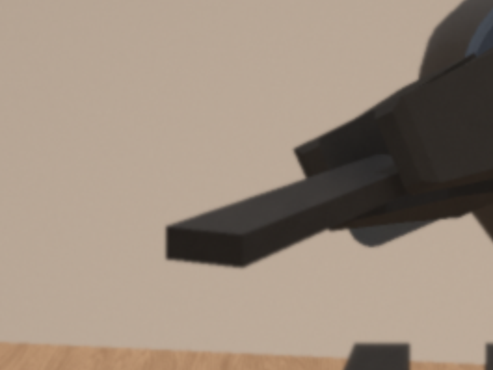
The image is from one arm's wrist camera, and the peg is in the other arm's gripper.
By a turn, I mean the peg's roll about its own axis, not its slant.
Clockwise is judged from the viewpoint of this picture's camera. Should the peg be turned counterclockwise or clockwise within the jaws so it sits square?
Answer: Counterclockwise
